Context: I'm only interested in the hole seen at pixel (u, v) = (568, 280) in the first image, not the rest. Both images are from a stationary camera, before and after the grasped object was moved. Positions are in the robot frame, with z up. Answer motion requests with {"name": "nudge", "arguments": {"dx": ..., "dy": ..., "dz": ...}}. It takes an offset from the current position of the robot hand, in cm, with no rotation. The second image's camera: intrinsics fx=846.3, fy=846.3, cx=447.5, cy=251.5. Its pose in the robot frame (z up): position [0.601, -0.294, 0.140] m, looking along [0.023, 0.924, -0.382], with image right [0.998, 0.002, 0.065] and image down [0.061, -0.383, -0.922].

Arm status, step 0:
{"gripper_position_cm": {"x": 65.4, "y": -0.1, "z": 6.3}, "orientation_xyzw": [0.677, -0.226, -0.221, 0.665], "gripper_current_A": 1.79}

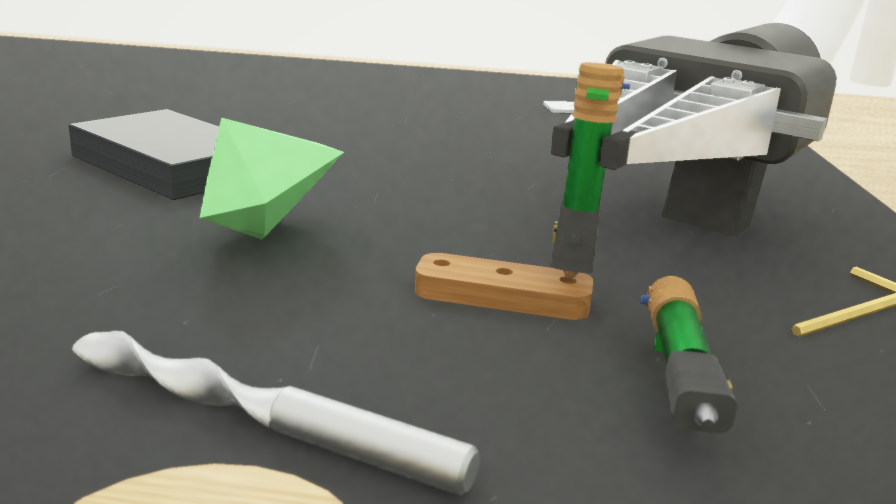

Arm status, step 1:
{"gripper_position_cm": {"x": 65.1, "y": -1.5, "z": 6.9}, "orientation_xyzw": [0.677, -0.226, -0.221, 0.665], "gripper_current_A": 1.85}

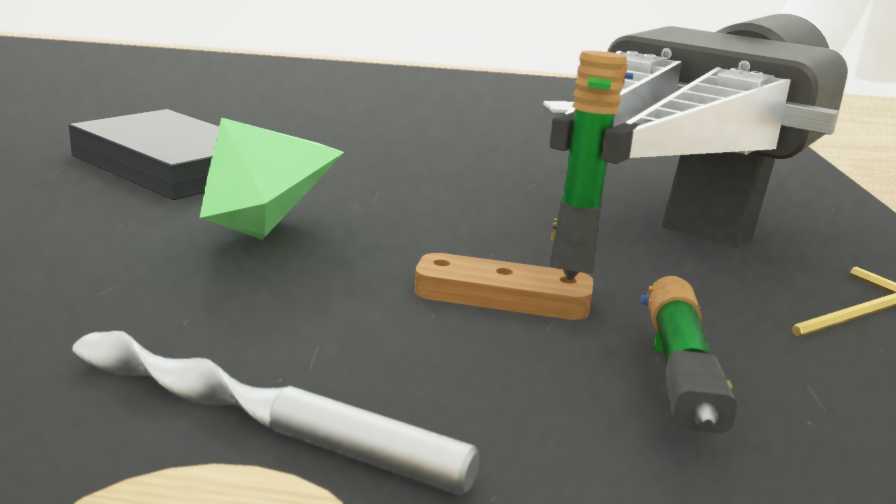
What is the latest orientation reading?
[0.677, -0.226, -0.221, 0.665]
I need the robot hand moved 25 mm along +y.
{"name": "nudge", "arguments": {"dx": 0.0, "dy": 2.5, "dz": 0.0}}
